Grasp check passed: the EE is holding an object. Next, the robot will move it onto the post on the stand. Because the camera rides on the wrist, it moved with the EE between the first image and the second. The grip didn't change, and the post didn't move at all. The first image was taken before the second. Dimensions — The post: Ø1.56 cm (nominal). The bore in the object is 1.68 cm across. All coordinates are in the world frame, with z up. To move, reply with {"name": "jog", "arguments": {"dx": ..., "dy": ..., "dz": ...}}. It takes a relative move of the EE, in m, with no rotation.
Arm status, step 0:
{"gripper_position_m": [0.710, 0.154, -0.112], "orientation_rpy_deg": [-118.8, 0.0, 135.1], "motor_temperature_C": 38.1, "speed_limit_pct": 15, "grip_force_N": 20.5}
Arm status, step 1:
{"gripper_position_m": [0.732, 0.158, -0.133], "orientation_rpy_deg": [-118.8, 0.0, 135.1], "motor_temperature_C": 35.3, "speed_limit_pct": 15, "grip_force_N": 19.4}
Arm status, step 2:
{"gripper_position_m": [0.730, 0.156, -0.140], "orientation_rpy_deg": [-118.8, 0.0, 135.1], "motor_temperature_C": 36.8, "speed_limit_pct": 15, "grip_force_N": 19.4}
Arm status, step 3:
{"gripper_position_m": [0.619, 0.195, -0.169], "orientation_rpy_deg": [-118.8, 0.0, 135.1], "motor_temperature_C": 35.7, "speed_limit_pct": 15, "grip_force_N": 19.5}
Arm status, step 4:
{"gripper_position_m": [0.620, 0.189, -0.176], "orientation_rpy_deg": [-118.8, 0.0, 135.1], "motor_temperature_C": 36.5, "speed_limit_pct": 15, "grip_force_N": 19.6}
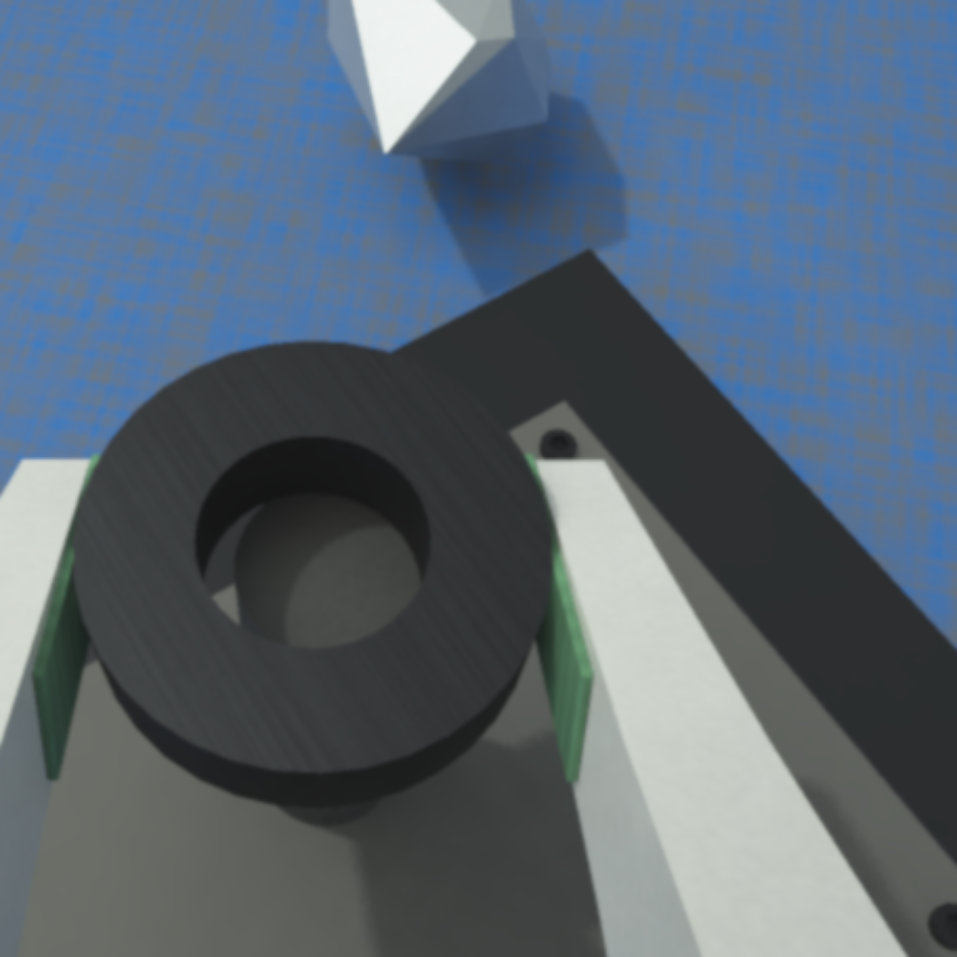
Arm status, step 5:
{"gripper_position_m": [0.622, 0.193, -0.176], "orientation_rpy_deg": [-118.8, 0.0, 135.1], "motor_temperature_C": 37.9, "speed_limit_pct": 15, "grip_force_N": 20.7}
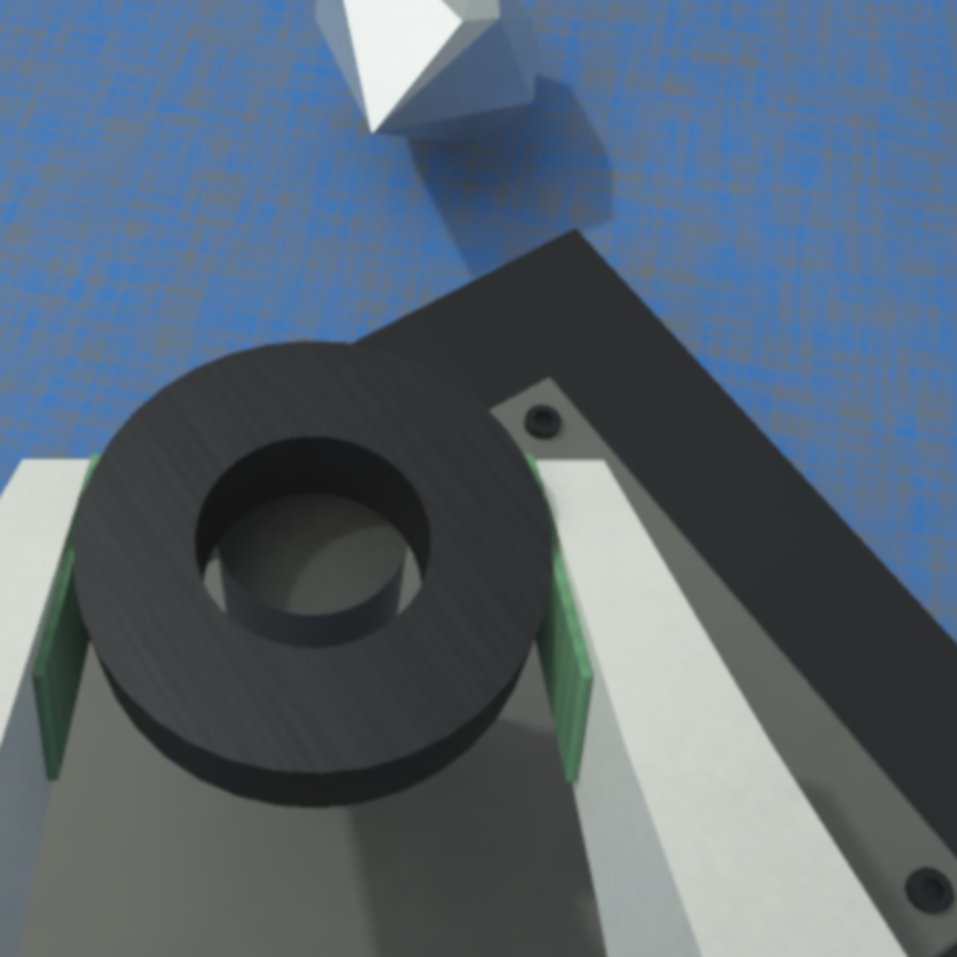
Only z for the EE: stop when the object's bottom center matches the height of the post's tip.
{"name": "jog", "arguments": {"dx": 0.000, "dy": 0.000, "dz": -0.001}}

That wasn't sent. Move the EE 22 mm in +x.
{"name": "jog", "arguments": {"dx": 0.022, "dy": 0.000, "dz": 0.000}}

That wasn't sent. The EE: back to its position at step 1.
{"name": "jog", "arguments": {"dx": 0.110, "dy": -0.035, "dz": 0.043}}
